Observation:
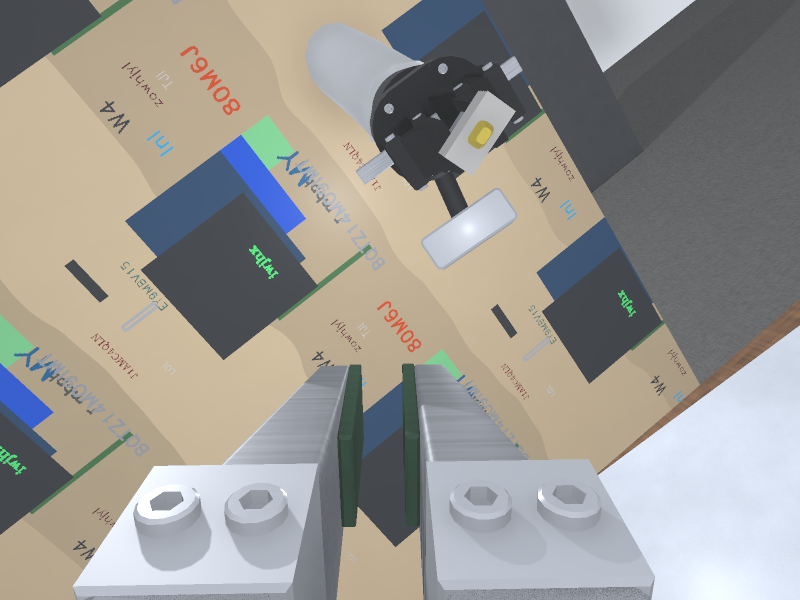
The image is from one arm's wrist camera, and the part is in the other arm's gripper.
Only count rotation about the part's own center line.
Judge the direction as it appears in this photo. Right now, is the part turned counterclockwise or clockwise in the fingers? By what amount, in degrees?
22° counterclockwise

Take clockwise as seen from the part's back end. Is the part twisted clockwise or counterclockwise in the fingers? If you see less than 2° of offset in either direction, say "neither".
Clockwise
